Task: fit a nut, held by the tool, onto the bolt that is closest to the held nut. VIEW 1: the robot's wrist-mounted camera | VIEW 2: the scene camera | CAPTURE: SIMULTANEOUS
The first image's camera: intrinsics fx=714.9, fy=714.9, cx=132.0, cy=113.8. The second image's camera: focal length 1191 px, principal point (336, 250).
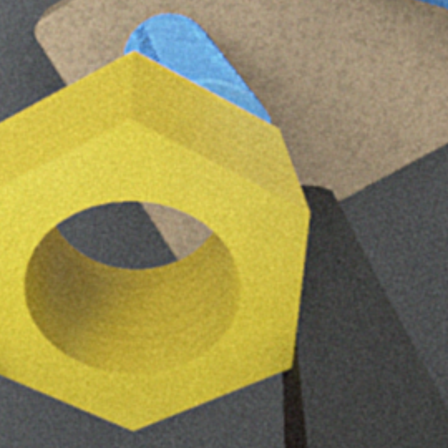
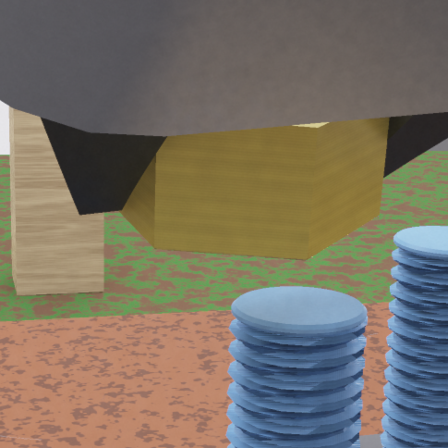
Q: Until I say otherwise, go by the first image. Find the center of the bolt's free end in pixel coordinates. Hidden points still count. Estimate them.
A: (204, 147)
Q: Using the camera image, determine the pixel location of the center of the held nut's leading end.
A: (135, 198)
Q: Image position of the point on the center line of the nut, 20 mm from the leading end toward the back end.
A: (132, 290)
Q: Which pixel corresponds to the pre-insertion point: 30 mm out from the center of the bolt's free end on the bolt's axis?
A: (236, 224)
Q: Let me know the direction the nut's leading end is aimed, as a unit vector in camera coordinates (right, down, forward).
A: [0.02, -0.43, 0.90]
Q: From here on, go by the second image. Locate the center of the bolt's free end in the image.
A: (299, 304)
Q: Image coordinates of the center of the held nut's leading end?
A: (240, 206)
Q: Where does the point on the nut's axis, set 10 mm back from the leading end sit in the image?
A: (244, 146)
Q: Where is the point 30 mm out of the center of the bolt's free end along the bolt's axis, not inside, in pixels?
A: (307, 128)
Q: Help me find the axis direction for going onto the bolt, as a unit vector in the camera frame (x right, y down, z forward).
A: [-0.05, 0.97, 0.25]
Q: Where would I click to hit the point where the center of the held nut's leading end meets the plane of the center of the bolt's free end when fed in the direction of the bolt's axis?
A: (237, 314)
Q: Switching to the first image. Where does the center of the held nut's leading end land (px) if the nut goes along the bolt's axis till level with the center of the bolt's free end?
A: (131, 155)
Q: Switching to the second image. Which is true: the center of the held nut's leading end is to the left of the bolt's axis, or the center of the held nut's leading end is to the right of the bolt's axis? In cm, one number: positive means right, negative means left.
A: -1.02
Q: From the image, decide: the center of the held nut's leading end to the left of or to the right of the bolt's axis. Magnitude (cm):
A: left, 1.02 cm
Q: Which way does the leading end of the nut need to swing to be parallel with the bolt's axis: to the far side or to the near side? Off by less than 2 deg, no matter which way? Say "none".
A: near side
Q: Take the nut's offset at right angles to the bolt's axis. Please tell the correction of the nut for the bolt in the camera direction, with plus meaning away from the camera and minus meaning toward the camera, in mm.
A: +6.7 mm
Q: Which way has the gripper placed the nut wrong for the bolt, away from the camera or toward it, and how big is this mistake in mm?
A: Toward the camera, 6.7 mm.
